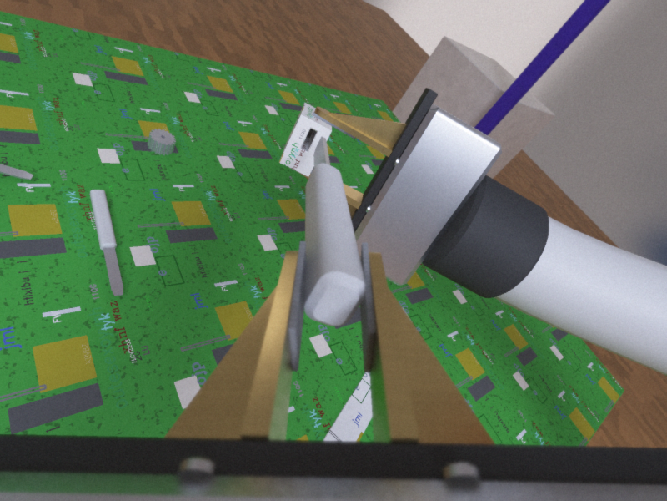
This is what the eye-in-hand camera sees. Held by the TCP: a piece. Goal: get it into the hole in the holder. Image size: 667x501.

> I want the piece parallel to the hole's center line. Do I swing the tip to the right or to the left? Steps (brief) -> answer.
Tip at (319, 142)
50 mm back along its center line: (322, 173)
If it were straight, that would be at (317, 171)
The difference has a component of 5.0 px to the right
At about 2.37 px/mm, that's 5.0 / 2.37 = 2.1 mm
Its rear end leans asin(2.1 / 50) = 2° that way, so its tip points to the left
Final answer: Right
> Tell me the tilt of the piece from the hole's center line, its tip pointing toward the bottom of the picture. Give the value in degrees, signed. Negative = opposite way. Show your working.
Tip at (319, 142)
50 mm back along its center line: (322, 173)
If it were straight, that would be at (317, 171)
The difference has a component of 2.1 px toward the bottom of the picture
At about 2.3 px/mm, that's 2.1 / 2.3 = 0.9 mm
Its rear end leans asin(0.9 / 50) = 1° that way, so its tip points toward the top of the picture
Final answer: -1
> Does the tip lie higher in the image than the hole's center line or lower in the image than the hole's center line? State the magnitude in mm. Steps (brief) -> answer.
Tip at (319, 142), hole at (308, 140)
Gap along the axis ≈ 16.6 mm
Pushed straight in, it lands at (319, 135)
Its miss has a component of 4.7 px toward the top of the picture
Scale that way ≈ 1.77 px/mm
Offset = 4.7 / 1.77 = 2.7 mm
Final answer: Higher, 2.7 mm
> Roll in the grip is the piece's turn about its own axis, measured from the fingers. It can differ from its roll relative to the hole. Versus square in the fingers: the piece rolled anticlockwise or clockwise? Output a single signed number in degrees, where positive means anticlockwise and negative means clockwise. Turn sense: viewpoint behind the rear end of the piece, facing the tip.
-26
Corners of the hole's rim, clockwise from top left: (310, 128), (317, 131), (307, 152), (300, 148)
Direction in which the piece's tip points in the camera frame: [-0.06, -0.50, 0.86]
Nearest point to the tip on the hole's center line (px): (307, 147)
